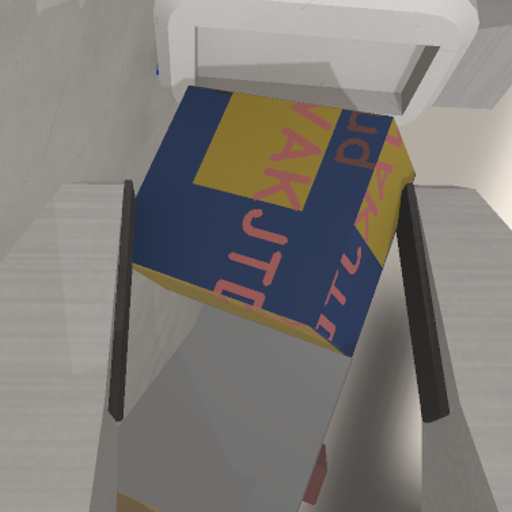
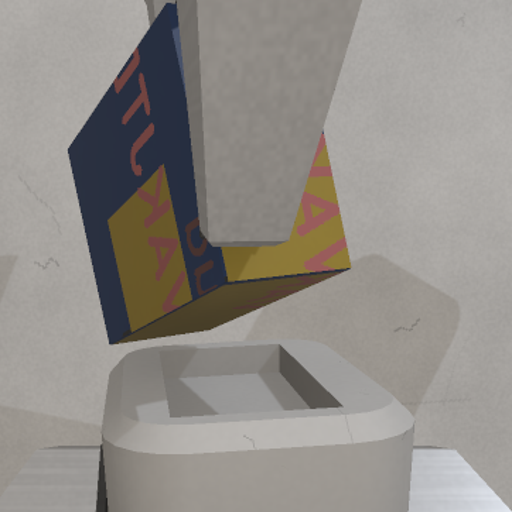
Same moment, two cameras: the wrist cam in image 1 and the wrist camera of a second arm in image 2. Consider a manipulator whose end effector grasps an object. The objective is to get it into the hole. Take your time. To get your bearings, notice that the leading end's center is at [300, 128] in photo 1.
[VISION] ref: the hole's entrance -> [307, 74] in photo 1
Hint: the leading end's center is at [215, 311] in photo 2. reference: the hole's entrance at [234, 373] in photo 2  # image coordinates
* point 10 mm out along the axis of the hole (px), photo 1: [305, 142]

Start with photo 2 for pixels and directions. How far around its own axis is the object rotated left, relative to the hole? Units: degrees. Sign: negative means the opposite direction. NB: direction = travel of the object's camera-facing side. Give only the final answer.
-26.1

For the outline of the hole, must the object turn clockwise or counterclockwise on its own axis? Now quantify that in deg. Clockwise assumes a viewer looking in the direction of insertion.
26.1° clockwise

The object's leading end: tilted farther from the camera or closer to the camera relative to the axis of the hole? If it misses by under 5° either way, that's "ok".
closer

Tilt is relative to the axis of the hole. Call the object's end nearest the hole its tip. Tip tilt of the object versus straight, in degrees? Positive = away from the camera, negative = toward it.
-17.0°

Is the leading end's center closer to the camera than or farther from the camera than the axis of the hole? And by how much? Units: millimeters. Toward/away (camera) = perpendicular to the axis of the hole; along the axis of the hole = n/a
0.2 mm farther

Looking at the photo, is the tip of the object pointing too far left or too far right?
It's pointing too far right.

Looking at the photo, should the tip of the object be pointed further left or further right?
It should be pointed further left.
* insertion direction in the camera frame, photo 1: [0.09, -0.90, 0.43]

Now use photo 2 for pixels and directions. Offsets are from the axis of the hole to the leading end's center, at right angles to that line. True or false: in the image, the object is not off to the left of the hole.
False

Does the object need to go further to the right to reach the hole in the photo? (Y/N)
Y

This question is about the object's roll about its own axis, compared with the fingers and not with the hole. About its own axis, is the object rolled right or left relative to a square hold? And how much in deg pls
28.4° right
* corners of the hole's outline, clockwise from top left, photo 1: [194, 26], [440, 46], [402, 115], [195, 98]
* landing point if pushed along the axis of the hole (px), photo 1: [301, 82]
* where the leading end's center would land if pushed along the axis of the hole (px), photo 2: [217, 374]
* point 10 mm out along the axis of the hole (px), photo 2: [233, 281]
